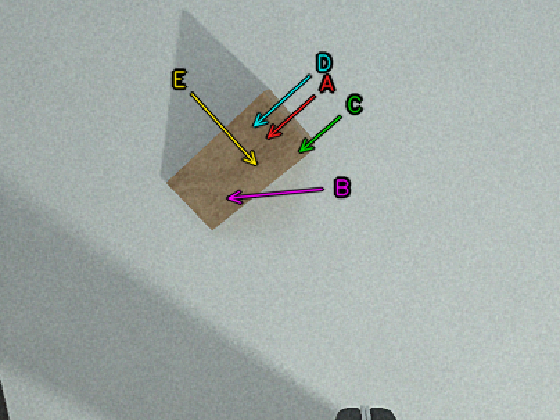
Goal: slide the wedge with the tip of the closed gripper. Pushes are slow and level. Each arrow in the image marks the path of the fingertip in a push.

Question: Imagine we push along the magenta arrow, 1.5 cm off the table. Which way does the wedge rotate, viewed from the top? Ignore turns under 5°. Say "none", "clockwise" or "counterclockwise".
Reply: clockwise
